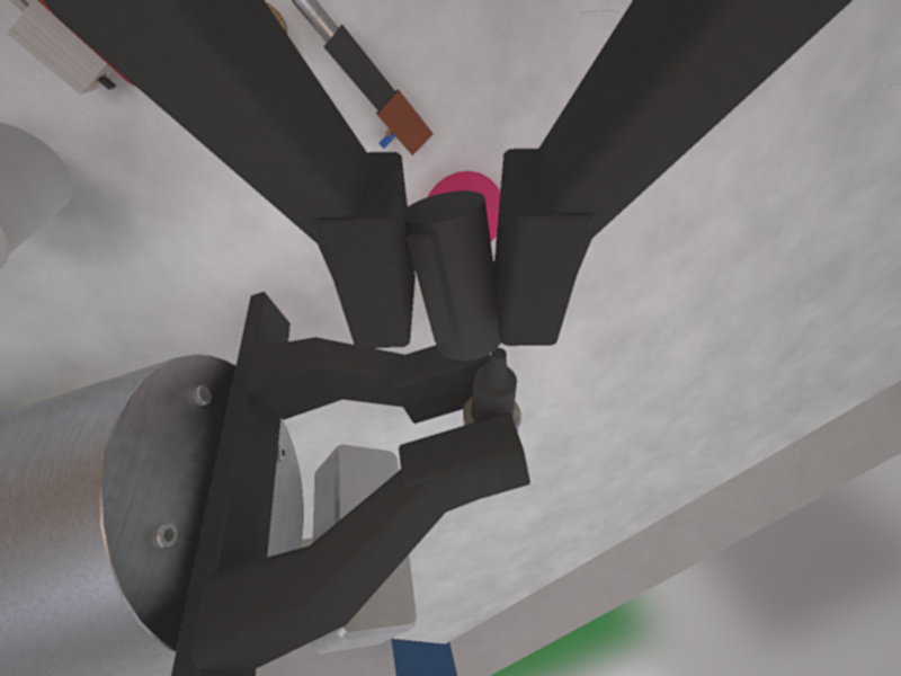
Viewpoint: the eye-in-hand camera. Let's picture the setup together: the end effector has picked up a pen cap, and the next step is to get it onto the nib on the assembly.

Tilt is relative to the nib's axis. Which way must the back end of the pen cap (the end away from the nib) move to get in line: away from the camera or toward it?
Toward it

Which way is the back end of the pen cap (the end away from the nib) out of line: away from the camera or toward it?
Away from the camera

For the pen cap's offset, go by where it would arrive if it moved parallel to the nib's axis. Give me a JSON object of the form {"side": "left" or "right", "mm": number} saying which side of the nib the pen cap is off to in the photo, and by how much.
{"side": "left", "mm": 6.4}

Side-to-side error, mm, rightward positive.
-6.4 mm

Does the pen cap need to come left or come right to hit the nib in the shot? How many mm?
Right, 6.4 mm

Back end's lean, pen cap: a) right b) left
b

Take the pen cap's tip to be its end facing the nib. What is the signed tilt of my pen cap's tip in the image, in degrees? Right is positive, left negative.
11°

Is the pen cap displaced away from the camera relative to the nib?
Yes

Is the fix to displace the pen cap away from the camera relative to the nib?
No
